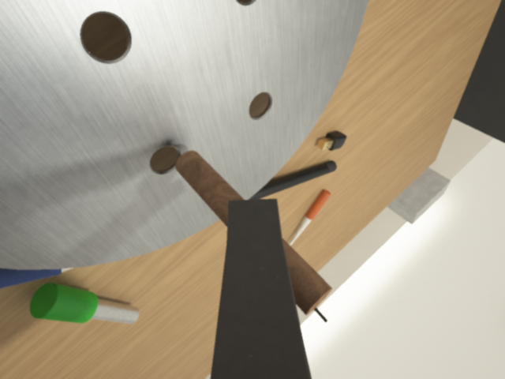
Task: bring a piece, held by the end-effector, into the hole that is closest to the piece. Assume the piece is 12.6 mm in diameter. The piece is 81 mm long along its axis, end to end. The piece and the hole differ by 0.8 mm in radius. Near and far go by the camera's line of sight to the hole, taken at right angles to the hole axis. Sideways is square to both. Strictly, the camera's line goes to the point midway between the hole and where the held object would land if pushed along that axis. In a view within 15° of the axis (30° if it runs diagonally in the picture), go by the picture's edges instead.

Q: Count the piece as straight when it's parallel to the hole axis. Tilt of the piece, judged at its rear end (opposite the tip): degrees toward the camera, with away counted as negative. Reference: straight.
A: -5°
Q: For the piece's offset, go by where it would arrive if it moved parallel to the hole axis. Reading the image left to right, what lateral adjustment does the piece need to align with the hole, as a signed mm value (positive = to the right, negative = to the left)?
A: -7 mm
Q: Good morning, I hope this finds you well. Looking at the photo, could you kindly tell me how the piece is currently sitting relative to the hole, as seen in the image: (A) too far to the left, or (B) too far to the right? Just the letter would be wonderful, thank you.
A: B
